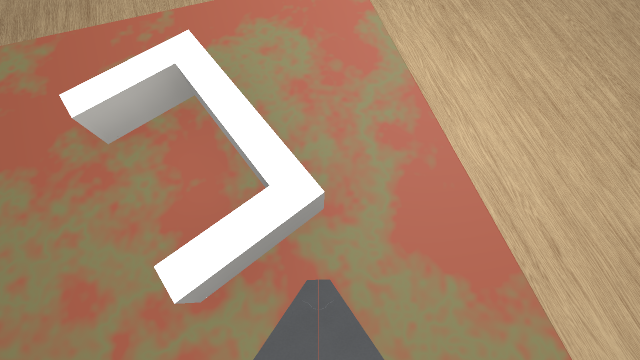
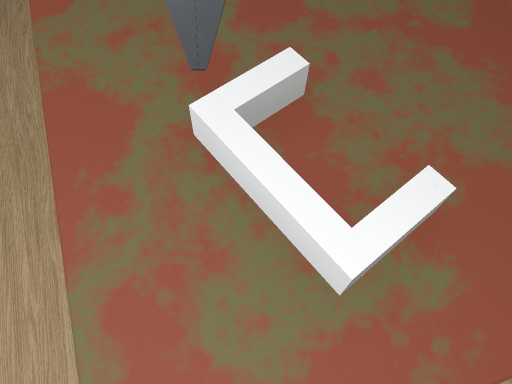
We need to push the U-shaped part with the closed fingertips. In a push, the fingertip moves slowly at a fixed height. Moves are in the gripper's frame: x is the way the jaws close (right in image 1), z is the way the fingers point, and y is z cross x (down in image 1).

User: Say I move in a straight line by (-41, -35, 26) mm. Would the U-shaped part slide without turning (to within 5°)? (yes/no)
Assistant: yes

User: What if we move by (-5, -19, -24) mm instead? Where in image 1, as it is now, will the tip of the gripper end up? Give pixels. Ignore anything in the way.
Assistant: (306, 286)

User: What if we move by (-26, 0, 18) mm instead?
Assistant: (275, 270)

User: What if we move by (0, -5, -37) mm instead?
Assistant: (318, 334)

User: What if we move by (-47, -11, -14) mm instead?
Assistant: (222, 287)
